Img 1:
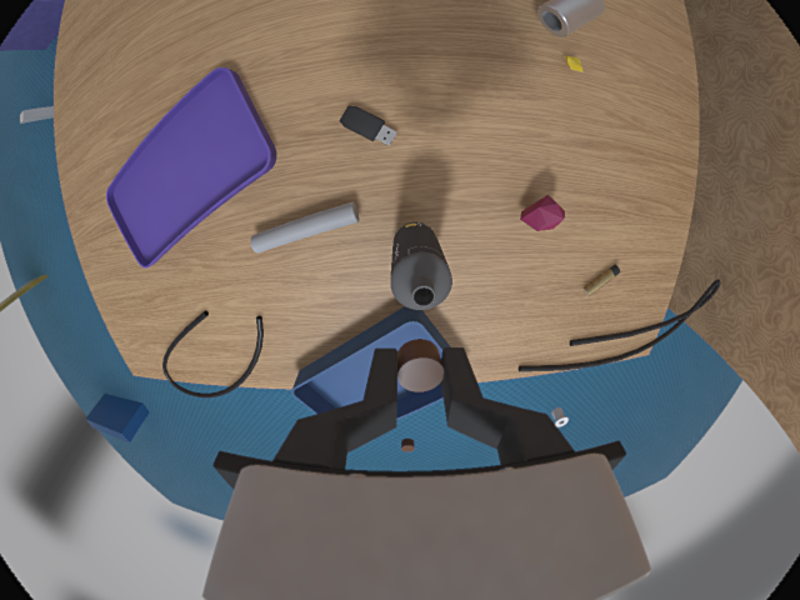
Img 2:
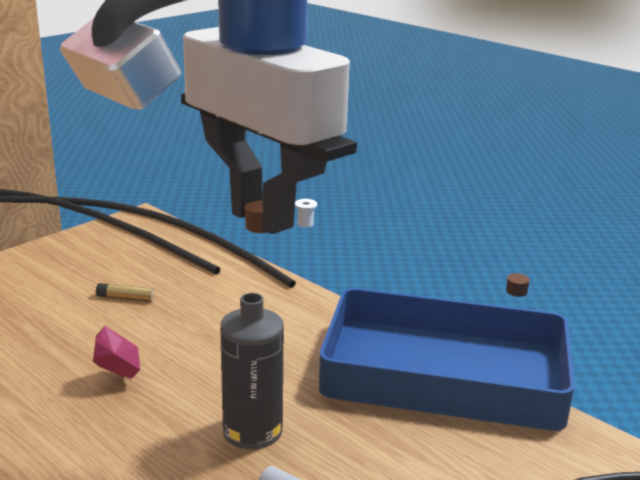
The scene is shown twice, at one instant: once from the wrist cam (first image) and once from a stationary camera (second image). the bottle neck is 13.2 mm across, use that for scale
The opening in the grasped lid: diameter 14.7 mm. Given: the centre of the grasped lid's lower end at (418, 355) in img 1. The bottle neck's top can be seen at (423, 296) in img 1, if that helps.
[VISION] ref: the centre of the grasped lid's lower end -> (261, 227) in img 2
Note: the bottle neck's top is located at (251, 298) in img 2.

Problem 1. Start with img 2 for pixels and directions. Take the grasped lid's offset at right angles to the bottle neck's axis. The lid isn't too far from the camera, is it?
No, it isn't.
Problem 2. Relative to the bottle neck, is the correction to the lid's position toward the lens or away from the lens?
Away from the lens
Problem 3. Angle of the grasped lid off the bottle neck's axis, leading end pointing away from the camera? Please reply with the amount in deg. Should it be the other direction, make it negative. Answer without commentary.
-2
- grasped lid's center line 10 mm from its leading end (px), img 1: (420, 372)
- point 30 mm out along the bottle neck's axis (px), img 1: (428, 328)
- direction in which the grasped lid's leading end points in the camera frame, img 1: [-0.05, -0.47, 0.88]
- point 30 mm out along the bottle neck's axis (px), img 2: (251, 250)
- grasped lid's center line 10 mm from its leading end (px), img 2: (260, 209)
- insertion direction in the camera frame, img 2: [-0.03, 0.90, 0.44]
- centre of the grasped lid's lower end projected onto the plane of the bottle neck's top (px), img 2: (261, 300)
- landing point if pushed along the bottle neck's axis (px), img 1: (413, 301)
